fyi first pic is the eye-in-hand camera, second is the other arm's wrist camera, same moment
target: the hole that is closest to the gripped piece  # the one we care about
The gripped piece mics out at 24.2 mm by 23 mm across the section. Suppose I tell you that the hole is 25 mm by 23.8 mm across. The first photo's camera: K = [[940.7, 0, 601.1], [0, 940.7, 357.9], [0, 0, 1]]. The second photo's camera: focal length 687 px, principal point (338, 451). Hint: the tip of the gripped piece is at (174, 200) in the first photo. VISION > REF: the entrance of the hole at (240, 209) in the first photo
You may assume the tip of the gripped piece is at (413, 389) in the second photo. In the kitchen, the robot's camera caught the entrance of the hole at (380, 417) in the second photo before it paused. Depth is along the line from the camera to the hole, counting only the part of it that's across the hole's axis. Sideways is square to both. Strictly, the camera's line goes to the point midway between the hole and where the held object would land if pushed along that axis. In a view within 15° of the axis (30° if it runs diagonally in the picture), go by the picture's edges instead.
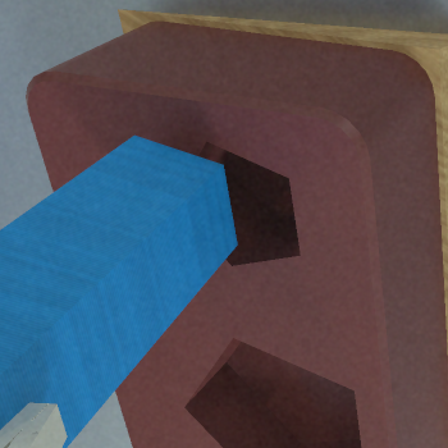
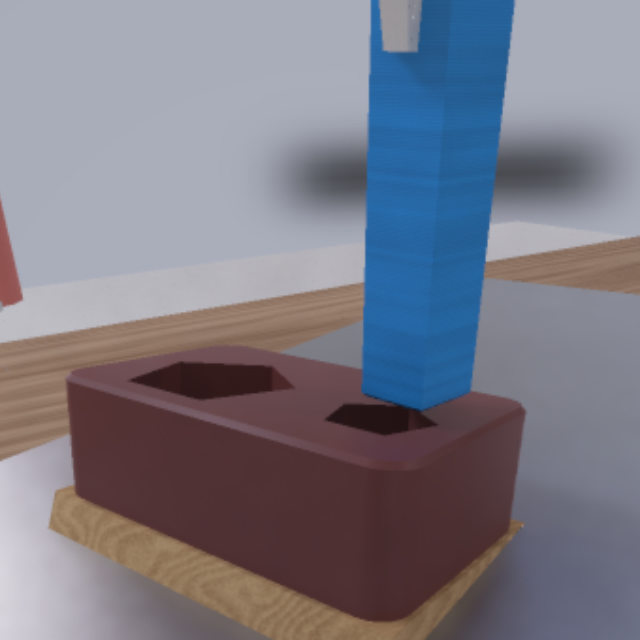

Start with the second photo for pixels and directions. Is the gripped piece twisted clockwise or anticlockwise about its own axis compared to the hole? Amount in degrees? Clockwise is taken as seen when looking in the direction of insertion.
2 degrees anticlockwise
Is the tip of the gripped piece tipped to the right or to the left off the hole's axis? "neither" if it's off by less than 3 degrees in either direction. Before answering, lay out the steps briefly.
Tip at (413, 389)
50 mm back along its center line: (429, 150)
If it were straight, that would be at (434, 149)
The difference has a component of 5.7 px to the left
At about 5.12 px/mm, that's 5.7 / 5.12 = 1.1 mm
Its tail end leans asin(1.1 / 50) = 1° that way, so its tip points to the right
=> neither
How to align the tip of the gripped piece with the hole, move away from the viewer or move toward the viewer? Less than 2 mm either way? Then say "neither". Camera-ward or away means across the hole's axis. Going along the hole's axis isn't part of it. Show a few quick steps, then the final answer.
The second photo: tip at (413, 389), hole at (380, 417)
The first photo: tip at (174, 200), hole at (240, 209)
Let g be the gap along the axis, d the offset away from the second photo's camera, and s the offset to the right in the second photo
s ≈ 7.0 mm
In the second photo it looks 6.9 mm out along the axis: 0.96 g + 0.28 d - 0.01 s = 6.9
In the first photo it looks 7.2 mm out along the axis: 0.66 g + 0.73 d - 0.15 s = 7.2
Solving: g = 5.4 mm, d = 6.4 mm
=> toward
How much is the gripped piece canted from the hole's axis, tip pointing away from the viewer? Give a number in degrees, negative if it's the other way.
12
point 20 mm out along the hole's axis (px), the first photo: (177, 262)
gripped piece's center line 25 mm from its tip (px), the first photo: (109, 261)
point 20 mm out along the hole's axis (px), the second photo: (386, 326)
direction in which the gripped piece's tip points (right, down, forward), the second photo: [0.00, 0.86, 0.51]
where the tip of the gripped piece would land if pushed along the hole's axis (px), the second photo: (411, 412)
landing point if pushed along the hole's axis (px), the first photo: (191, 188)
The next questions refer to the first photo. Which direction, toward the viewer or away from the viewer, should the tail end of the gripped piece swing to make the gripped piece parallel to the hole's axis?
away
